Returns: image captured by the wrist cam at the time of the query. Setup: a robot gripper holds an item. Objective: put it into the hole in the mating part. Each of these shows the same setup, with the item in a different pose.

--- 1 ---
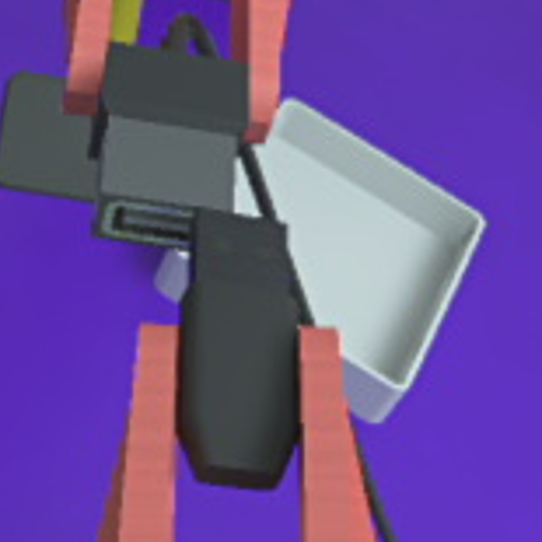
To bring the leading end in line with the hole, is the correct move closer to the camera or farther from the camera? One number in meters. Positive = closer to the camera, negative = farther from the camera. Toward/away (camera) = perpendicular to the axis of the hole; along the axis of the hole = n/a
-0.001
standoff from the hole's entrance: 0.000 m

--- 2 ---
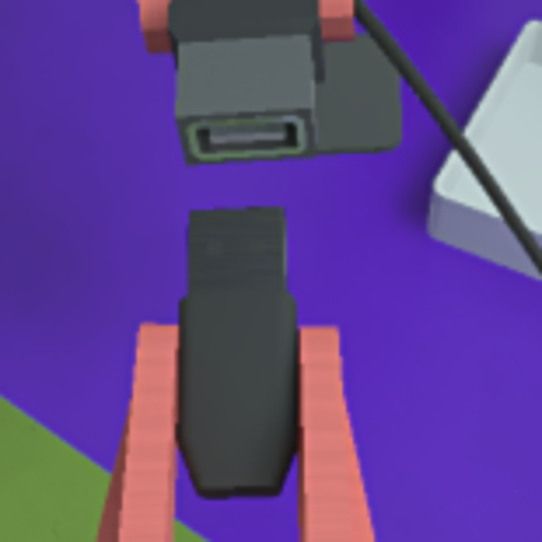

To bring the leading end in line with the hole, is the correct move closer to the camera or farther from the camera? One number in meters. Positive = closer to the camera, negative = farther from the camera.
0.005
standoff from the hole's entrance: 0.009 m

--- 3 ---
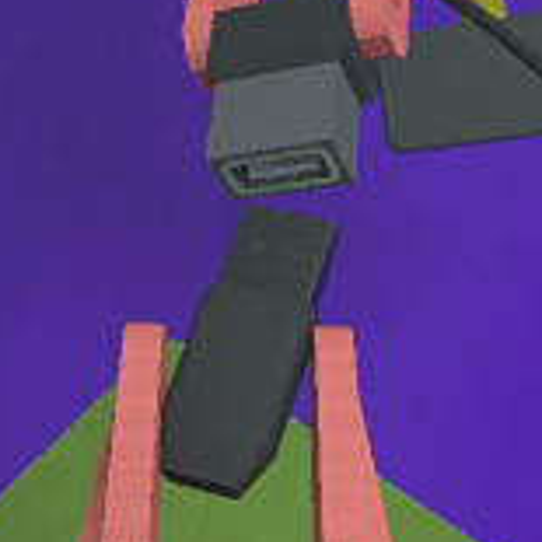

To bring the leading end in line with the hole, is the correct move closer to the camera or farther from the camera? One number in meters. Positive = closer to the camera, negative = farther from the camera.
0.000
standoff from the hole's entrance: 0.007 m

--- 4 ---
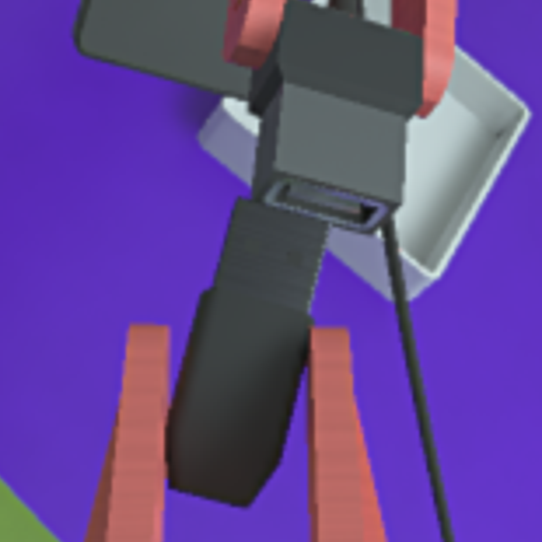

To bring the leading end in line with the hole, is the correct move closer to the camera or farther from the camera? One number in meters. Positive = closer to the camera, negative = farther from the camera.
-0.002
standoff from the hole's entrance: 0.003 m
